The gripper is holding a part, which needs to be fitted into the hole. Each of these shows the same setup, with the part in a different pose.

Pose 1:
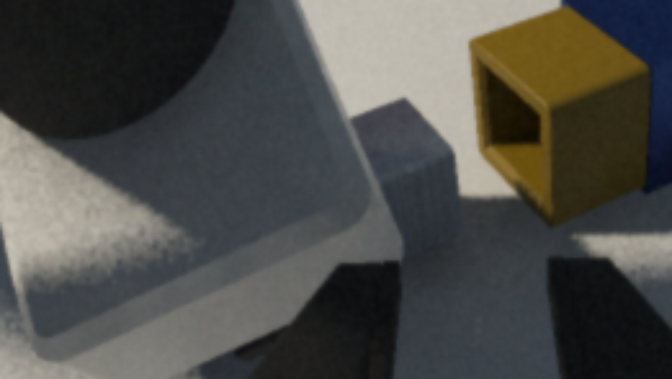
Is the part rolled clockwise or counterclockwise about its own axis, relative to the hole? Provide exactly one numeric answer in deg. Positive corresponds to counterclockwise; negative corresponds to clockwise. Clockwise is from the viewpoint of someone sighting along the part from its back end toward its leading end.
0.0
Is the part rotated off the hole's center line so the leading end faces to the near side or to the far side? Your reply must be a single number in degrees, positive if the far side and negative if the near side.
0.1
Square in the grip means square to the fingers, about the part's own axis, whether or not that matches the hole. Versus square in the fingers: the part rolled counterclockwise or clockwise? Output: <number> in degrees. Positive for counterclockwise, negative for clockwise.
24.6
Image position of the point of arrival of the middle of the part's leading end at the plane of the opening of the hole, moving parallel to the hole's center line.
(510, 133)
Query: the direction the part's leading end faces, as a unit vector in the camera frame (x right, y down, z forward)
[0.87, -0.37, 0.33]
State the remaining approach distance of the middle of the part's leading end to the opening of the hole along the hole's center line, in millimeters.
24.2 mm

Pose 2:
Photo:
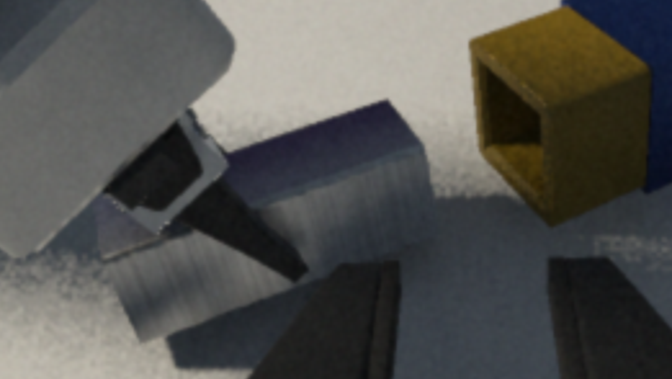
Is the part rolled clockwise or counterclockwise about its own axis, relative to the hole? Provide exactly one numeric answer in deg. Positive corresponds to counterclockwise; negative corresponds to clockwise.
5.1
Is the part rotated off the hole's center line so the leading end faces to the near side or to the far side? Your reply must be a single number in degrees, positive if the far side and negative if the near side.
-3.5
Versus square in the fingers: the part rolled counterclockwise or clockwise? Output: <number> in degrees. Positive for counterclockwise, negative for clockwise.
5.1
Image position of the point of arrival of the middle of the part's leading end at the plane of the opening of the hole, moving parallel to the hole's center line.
(504, 128)
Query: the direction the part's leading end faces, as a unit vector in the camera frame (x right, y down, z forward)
[0.90, -0.33, 0.27]
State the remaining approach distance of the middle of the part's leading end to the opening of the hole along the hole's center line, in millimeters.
28.9 mm

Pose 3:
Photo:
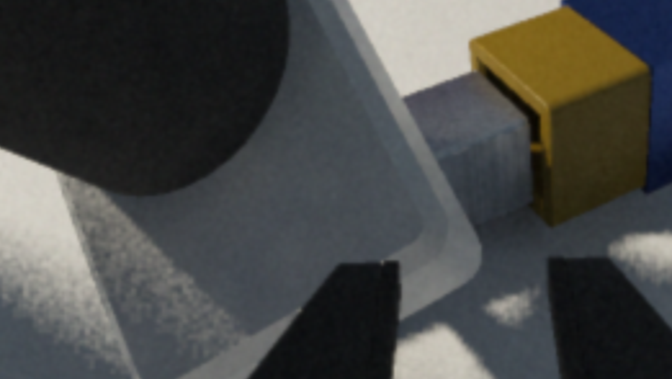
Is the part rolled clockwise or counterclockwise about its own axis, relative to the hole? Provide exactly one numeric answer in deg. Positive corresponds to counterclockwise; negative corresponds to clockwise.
0.0
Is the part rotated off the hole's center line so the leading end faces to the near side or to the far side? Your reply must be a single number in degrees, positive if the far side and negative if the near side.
-0.5
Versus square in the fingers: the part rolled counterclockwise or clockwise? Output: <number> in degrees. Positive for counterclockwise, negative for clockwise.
28.8
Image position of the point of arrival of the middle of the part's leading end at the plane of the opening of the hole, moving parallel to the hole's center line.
(510, 133)
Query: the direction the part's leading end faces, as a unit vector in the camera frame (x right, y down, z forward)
[0.87, -0.36, 0.32]
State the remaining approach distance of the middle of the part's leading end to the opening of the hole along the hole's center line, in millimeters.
2.3 mm

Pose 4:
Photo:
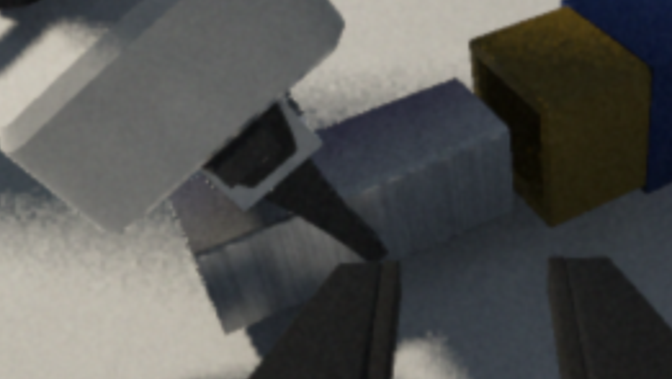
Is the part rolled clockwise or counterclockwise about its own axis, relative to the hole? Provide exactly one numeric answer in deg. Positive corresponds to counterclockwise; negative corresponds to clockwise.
0.0
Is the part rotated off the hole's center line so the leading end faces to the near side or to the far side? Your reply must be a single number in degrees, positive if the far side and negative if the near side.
0.0
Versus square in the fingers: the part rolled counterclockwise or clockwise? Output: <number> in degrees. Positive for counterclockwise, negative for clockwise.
0.0
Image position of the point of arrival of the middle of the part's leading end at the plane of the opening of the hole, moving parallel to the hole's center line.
(510, 133)
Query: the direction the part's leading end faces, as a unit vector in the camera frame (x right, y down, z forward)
[0.87, -0.37, 0.33]
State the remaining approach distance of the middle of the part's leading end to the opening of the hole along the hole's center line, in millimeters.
8.5 mm

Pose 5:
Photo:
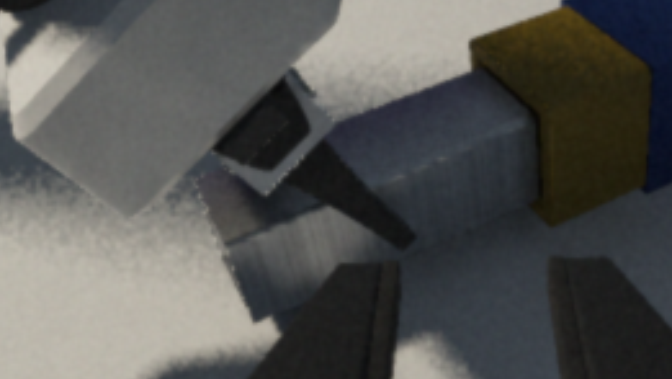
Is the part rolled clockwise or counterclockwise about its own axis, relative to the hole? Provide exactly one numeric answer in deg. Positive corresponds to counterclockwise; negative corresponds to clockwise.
0.0
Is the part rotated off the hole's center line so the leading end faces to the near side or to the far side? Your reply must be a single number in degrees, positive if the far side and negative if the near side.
-0.2
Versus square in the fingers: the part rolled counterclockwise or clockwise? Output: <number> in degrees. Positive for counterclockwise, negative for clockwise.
-3.9
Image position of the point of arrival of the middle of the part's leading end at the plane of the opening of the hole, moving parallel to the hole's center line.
(509, 132)
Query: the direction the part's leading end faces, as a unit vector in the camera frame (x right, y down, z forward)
[0.87, -0.37, 0.33]
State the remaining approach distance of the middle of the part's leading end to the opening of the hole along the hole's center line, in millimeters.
0.5 mm

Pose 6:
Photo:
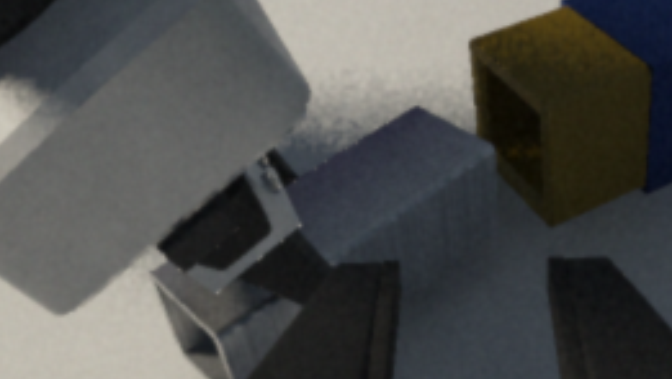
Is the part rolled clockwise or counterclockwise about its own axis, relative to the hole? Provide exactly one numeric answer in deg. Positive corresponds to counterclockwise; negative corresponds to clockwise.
0.0
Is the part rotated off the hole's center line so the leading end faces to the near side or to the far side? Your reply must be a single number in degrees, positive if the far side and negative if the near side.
14.4
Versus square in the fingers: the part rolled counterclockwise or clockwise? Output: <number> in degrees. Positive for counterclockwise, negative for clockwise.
0.5
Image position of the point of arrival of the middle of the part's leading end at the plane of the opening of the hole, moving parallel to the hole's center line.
(518, 142)
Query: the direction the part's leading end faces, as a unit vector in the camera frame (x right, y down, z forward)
[0.69, -0.49, 0.54]
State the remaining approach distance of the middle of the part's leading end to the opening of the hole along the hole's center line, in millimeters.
19.9 mm

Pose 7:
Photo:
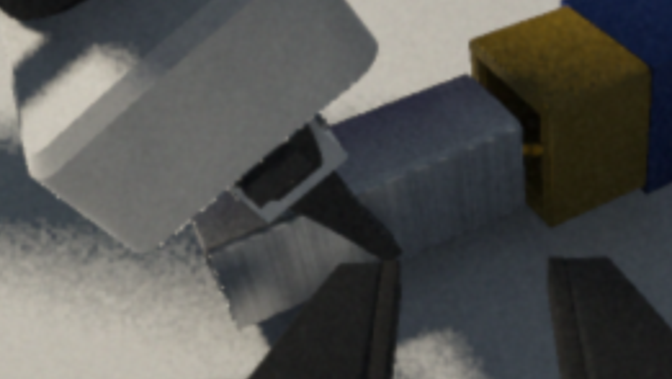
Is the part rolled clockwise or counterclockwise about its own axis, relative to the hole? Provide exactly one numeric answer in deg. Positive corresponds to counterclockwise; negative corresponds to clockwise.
0.0
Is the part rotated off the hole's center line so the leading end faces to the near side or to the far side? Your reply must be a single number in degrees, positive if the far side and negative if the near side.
0.1
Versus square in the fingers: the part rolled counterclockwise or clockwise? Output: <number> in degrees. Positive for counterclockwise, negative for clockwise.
4.0
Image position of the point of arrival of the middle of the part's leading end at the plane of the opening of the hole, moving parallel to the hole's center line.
(510, 133)
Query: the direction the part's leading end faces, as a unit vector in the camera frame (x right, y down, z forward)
[0.87, -0.37, 0.33]
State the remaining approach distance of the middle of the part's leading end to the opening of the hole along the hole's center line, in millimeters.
4.8 mm

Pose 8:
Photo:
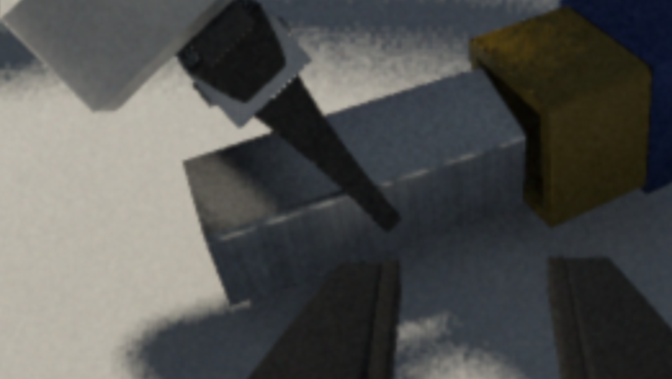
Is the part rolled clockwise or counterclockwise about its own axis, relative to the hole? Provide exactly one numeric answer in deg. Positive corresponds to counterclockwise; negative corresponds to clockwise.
-9.4
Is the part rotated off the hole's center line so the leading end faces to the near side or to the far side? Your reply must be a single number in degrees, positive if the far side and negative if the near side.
-4.6
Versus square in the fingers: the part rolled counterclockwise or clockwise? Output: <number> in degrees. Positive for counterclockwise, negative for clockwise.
-25.5
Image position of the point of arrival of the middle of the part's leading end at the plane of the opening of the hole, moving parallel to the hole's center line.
(510, 133)
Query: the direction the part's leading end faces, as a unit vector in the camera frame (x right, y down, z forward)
[0.92, -0.31, 0.25]
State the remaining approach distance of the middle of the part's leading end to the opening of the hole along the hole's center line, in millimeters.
3.1 mm
